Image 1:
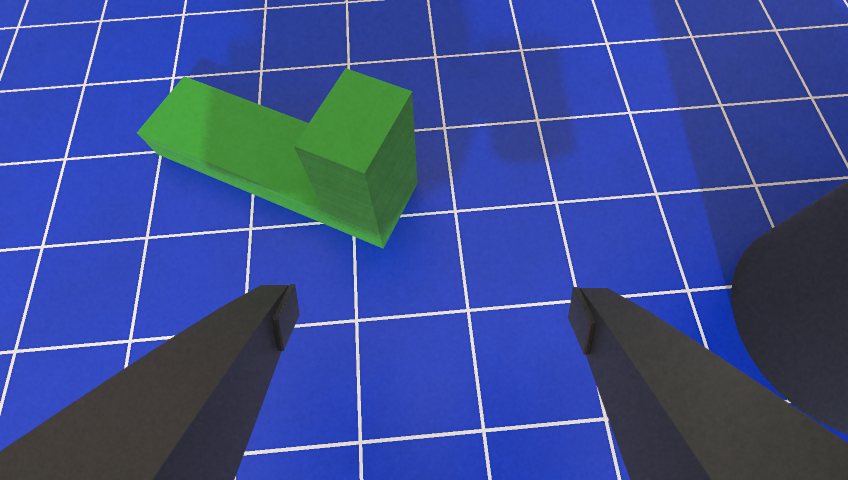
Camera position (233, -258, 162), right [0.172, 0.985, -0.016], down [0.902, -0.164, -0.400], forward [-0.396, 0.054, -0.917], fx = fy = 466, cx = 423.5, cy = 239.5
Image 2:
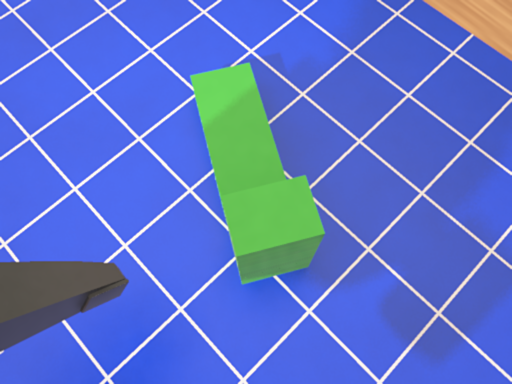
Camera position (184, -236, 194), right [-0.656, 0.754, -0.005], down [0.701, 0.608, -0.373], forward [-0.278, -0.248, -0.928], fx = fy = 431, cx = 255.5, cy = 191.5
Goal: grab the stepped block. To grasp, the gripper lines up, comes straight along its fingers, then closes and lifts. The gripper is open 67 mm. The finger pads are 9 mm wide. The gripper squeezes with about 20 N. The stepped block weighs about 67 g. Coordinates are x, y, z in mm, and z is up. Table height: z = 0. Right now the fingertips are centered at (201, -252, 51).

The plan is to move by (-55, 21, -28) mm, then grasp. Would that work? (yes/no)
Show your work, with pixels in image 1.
Open fingertips: (368, 162) and (559, 163)
Their height above the table: 23 mm
Way in: a finger hits the stepped block at (352, 180).
Answer: no

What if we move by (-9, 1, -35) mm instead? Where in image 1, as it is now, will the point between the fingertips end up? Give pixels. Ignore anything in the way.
(430, 303)

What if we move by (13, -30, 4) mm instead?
(313, 372)
